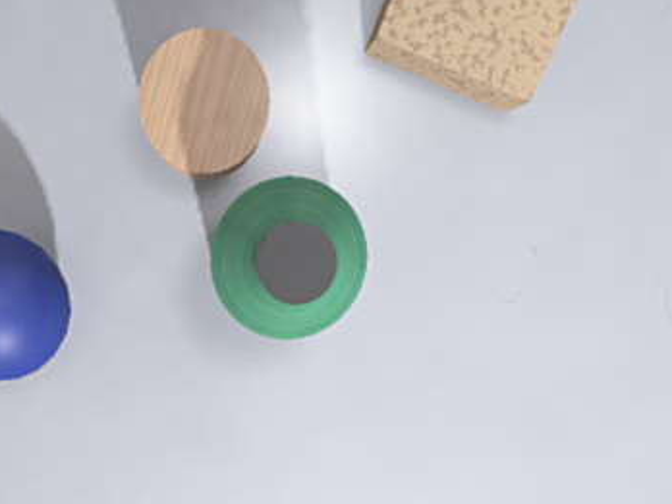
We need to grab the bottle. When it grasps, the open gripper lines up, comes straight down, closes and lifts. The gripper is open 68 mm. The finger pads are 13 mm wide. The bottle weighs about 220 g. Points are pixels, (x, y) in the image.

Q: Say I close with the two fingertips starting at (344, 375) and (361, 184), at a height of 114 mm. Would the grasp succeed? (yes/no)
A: no
